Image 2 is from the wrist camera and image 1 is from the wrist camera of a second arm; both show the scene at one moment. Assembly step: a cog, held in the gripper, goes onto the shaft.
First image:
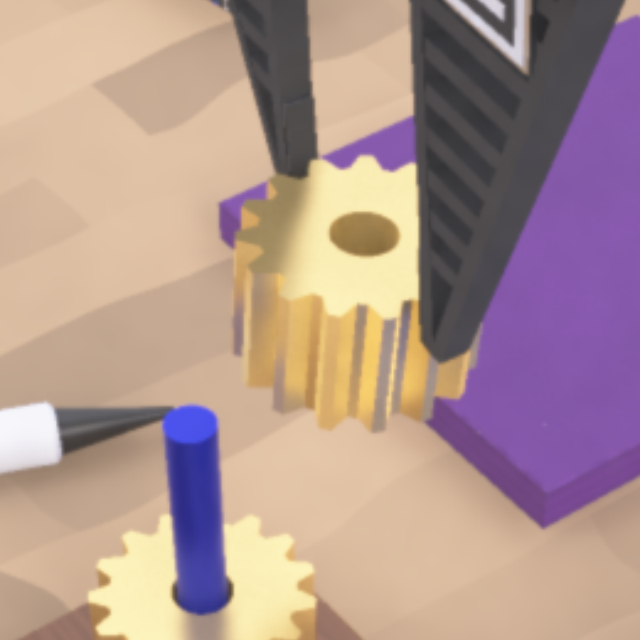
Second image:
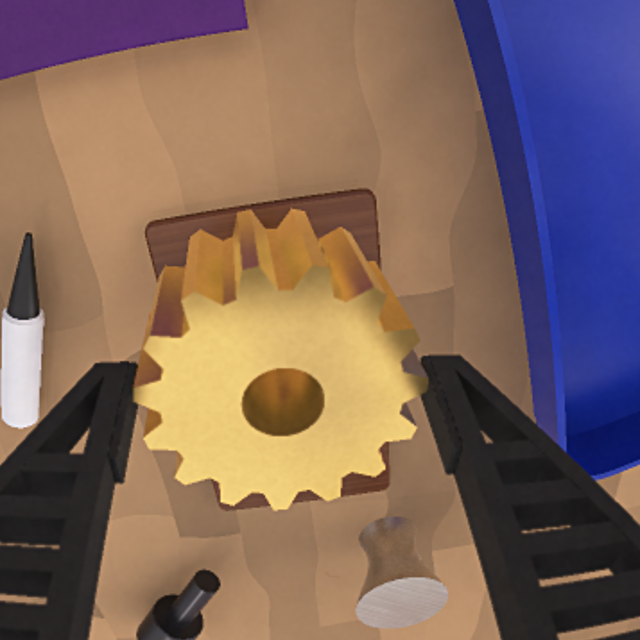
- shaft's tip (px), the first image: (190, 423)
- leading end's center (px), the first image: (353, 348)
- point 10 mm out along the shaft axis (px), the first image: (186, 371)
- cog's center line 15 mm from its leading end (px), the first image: (361, 267)
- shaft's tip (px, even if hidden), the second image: (278, 454)
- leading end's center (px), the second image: (270, 323)
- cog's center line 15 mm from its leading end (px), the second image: (279, 377)
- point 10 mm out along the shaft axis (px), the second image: (280, 494)
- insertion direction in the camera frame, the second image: [0.00, -0.54, 0.84]
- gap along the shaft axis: 1 mm
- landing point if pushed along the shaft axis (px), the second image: (270, 319)
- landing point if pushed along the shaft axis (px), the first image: (353, 354)
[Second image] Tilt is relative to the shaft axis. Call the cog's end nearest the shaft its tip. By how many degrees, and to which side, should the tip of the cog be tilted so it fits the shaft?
2.0° to the right
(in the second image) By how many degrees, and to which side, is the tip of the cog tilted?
2.0° to the left
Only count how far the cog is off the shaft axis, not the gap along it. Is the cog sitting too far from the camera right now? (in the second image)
No
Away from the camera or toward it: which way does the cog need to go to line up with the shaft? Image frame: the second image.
away
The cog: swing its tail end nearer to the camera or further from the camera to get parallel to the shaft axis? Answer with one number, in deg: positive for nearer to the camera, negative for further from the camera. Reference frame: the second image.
-2.9
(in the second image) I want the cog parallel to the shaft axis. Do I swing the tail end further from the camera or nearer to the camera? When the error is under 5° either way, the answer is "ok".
ok
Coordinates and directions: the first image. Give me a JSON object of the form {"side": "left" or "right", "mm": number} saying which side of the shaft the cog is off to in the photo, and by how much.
{"side": "right", "mm": 24}
